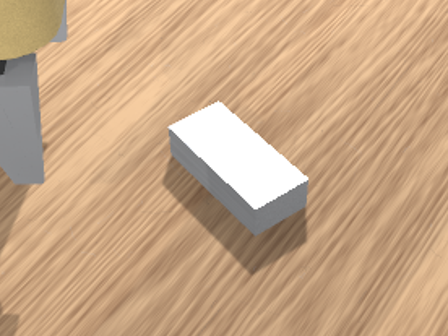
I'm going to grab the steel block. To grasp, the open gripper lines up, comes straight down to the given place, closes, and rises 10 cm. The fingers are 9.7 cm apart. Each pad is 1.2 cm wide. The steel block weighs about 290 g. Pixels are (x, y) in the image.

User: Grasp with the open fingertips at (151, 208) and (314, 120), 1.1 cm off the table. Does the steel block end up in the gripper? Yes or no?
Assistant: Yes
